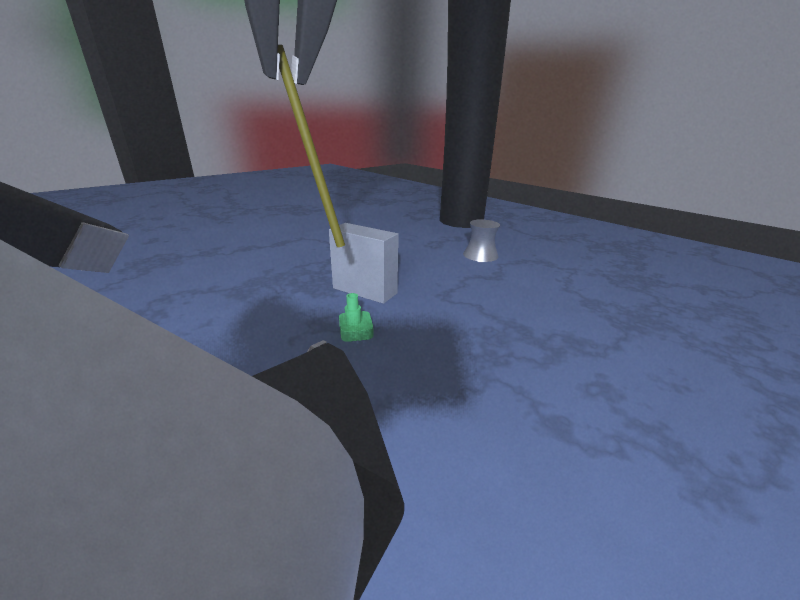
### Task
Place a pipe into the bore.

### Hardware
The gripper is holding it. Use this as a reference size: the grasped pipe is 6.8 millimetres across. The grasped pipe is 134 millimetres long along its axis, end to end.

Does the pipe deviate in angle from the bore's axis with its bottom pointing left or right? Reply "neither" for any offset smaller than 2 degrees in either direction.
right
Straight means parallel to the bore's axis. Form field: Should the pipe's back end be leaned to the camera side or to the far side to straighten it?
The back end should be leaned 10.6° to the camera side.
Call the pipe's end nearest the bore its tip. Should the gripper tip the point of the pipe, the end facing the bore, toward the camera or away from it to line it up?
Away from it
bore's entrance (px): (352, 295)
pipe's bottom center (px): (341, 246)
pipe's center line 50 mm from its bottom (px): (319, 179)
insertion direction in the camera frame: [-0.02, 0.88, 0.48]
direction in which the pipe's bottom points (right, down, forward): [0.25, 0.91, 0.33]
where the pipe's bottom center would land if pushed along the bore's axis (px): (343, 297)
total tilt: 17.8 degrees
